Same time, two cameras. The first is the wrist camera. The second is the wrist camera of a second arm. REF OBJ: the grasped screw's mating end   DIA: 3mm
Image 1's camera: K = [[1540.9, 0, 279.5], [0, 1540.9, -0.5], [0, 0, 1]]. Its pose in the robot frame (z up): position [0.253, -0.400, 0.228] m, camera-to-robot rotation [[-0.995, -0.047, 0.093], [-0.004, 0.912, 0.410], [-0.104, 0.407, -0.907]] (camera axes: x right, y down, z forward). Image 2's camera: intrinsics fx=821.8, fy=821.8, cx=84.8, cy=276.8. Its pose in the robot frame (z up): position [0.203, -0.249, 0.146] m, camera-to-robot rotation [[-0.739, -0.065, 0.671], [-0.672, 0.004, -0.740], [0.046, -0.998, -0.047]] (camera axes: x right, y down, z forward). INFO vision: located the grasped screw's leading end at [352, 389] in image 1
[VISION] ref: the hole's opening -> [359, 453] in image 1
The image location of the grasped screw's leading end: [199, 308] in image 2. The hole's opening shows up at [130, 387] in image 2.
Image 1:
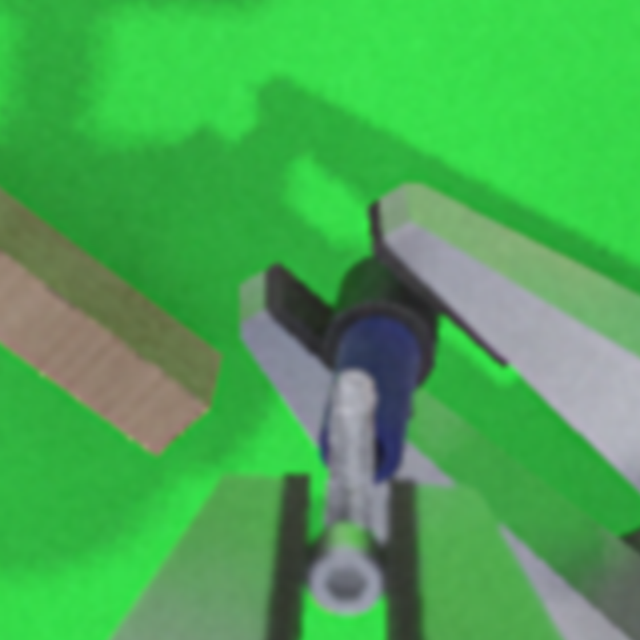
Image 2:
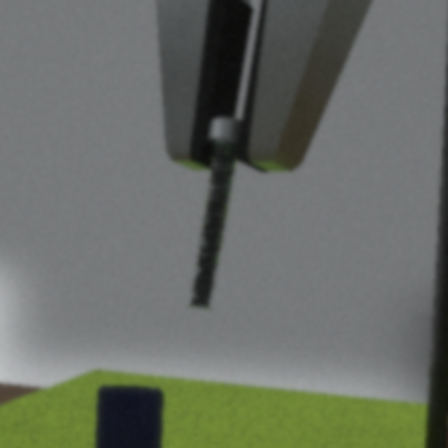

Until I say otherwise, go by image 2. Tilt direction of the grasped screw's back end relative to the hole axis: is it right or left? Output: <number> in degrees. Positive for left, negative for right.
-7.4

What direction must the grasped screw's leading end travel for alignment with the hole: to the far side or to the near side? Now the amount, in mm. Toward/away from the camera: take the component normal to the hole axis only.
near side, 9.5 mm

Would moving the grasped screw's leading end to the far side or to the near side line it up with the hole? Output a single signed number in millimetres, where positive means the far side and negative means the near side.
-9.5
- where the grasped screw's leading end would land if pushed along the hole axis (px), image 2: [197, 384]
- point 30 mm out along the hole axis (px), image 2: [142, 105]
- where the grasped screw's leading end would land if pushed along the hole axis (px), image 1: [367, 324]

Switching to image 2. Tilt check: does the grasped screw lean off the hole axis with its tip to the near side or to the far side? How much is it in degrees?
far side, 0.1°
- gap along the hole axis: 8.8 mm
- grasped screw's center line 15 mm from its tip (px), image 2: [221, 181]
